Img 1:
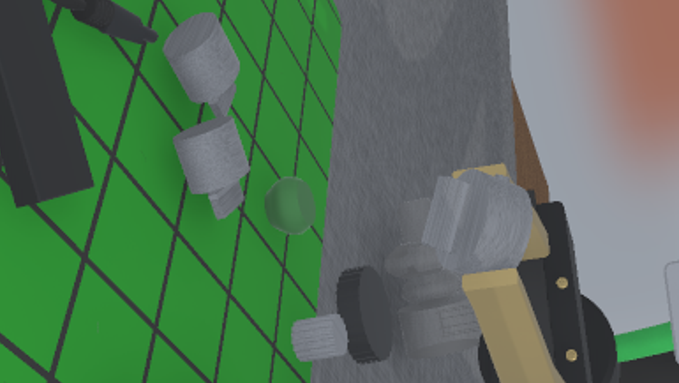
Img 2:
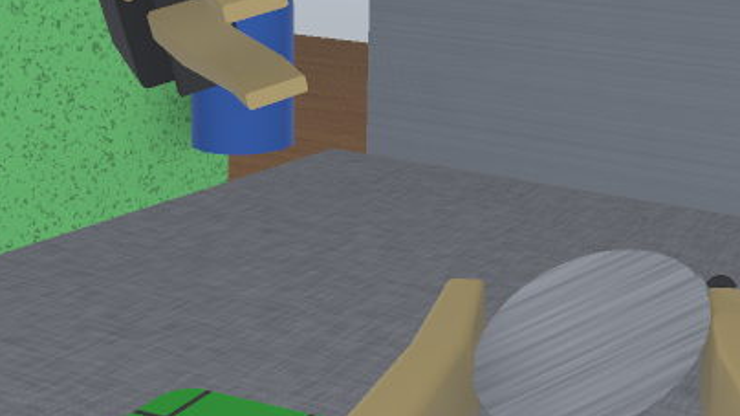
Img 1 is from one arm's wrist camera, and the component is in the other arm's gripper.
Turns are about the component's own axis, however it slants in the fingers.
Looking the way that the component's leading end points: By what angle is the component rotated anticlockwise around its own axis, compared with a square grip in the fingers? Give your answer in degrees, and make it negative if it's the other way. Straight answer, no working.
26
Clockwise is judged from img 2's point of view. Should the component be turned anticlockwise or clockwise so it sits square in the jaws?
clockwise
